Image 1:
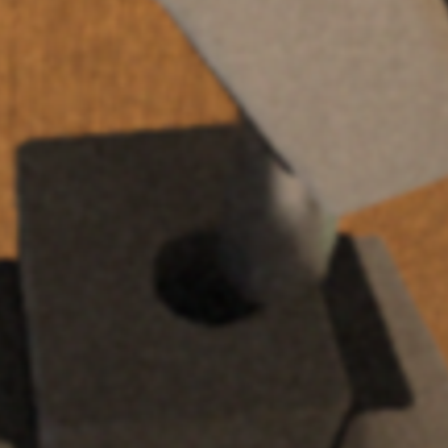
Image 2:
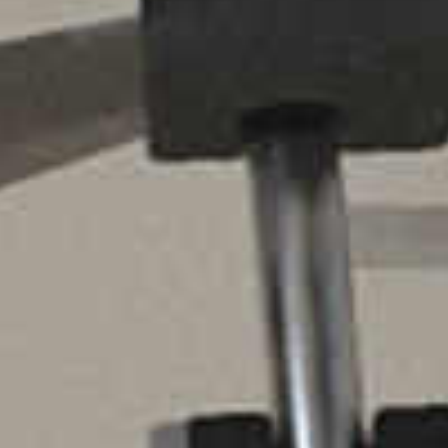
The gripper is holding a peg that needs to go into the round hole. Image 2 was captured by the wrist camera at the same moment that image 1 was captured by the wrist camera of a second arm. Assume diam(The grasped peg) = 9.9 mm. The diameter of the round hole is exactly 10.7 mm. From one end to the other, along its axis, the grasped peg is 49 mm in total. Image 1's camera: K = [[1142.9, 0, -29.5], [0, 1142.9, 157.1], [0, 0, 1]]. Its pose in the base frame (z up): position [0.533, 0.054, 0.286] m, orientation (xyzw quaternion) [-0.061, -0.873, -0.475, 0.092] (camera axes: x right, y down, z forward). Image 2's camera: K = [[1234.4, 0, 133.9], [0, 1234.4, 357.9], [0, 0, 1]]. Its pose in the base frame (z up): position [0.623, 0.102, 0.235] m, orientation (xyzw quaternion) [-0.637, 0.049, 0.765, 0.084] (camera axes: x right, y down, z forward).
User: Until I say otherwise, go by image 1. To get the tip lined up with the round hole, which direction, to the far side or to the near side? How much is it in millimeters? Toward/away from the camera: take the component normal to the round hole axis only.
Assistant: near side, 3 mm

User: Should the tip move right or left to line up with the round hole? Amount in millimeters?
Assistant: left, 5 mm

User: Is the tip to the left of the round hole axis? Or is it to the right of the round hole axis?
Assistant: right
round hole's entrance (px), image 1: x=209, y=273
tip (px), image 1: x=270, y=259
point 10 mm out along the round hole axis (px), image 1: x=222, y=209
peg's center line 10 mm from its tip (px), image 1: x=284, y=193
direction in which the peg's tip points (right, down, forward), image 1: [0.09, 0.63, 0.77]
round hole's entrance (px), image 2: x=290, y=125
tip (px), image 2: x=292, y=149
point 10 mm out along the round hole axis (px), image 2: x=297, y=218
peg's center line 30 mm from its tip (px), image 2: x=316, y=424
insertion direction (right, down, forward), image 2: [-0.04, -0.98, 0.21]
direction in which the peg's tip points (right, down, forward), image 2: [-0.05, -0.97, 0.24]
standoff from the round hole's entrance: 0 mm
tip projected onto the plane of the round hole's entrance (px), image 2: x=291, y=146
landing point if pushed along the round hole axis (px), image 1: x=270, y=261

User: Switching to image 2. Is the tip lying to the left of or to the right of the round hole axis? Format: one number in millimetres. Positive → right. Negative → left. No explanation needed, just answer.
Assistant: 0

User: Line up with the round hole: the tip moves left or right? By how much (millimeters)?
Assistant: 0 mm
